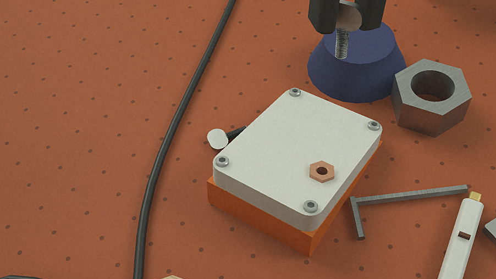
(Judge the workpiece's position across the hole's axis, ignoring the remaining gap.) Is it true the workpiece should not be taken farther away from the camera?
Yes
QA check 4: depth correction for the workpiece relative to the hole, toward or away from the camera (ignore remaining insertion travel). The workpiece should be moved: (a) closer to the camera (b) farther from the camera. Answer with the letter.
a
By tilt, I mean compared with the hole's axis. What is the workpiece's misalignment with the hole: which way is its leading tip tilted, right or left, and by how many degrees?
Right, 4 degrees
